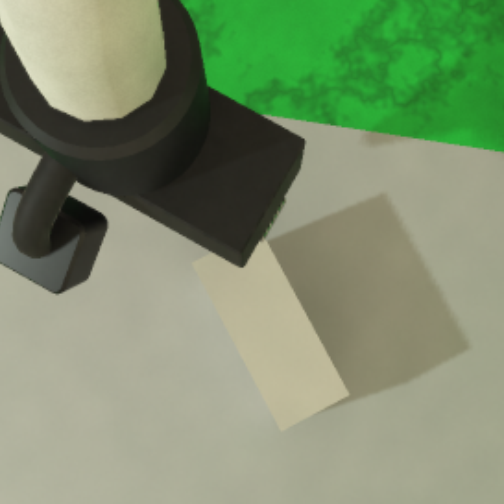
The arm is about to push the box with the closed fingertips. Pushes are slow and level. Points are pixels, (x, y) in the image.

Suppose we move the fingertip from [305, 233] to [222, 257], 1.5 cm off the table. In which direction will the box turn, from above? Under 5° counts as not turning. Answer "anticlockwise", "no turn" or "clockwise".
anticlockwise
